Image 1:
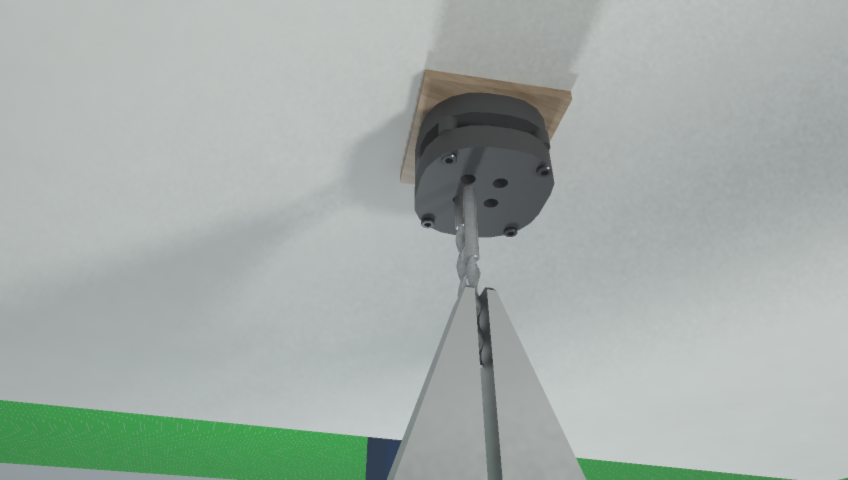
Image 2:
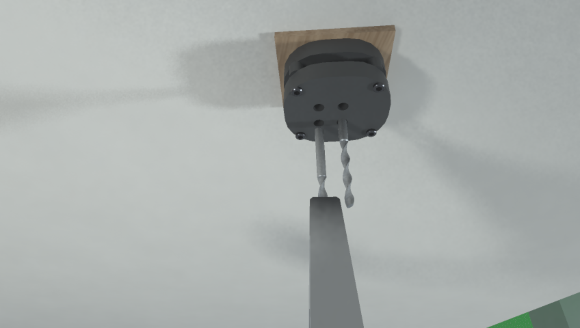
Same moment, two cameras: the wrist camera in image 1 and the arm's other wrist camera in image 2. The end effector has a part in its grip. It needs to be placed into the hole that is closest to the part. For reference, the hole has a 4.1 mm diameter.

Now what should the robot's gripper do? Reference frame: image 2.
It's lined up and straight, so slide it straight in.
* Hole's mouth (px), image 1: (468, 179)
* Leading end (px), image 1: (468, 188)
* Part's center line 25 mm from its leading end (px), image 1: (473, 271)
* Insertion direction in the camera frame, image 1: [0.00, -0.83, 0.56]
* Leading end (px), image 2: (318, 129)
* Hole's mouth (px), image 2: (318, 123)
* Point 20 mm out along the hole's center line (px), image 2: (321, 166)
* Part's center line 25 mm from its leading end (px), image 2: (322, 186)
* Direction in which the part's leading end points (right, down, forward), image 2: [0.00, -0.83, 0.56]
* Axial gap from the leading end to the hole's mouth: 3.2 mm
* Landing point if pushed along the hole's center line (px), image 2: (318, 123)
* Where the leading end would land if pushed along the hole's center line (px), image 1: (468, 179)
